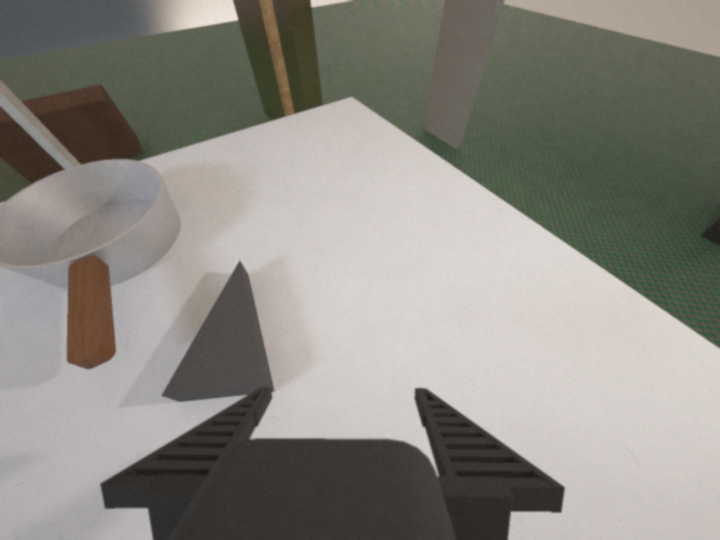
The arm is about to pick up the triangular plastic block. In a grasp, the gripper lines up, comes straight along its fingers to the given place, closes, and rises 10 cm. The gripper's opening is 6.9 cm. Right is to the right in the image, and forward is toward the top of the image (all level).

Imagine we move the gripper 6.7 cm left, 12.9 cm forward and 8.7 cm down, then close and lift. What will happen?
A finger hits the triangular plastic block on the way in.

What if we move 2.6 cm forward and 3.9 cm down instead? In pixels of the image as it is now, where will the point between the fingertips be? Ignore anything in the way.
(348, 363)

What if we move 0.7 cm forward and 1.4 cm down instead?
(345, 385)

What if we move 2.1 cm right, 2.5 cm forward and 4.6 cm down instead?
(379, 367)

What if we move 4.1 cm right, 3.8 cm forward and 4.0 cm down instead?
(408, 344)

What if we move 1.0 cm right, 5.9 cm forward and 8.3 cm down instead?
(362, 339)

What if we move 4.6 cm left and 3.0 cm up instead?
(222, 377)

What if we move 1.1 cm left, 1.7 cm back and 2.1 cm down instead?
(323, 437)
